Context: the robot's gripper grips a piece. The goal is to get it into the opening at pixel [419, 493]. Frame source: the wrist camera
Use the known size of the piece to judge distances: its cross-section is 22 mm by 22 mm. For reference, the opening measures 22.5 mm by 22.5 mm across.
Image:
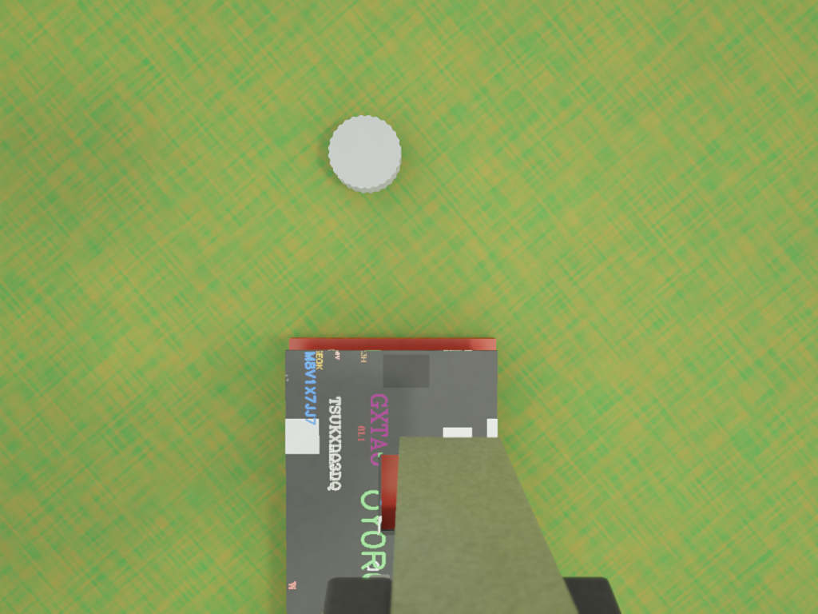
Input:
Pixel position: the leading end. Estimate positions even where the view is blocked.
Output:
(449, 484)
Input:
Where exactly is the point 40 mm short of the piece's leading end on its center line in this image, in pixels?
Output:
(463, 577)
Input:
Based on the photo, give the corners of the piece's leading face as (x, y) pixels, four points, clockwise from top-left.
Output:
(402, 438), (496, 438), (494, 528), (402, 528)
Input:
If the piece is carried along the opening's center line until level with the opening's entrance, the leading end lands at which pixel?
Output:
(439, 435)
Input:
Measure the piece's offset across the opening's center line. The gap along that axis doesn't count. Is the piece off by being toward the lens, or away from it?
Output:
Toward the lens, 16 mm.
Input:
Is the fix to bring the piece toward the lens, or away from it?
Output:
Away from the lens, 16 mm.
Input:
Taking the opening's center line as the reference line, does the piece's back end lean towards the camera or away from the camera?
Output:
away
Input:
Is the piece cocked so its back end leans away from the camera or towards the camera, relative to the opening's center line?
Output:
away
